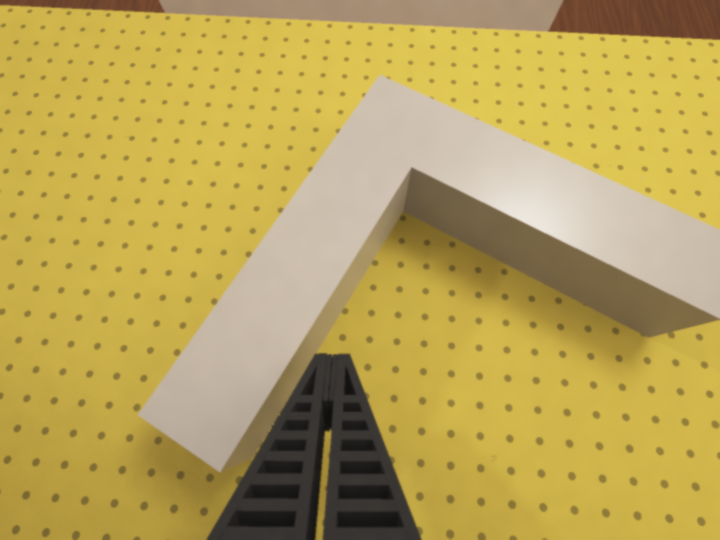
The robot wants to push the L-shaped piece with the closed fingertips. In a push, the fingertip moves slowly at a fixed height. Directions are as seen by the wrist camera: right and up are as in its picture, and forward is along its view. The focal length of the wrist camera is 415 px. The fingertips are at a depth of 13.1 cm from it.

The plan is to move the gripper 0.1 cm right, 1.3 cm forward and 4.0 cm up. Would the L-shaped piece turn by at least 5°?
Yes

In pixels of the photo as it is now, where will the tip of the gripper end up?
[340, 243]

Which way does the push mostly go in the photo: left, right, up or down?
up

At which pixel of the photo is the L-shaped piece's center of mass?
[419, 244]
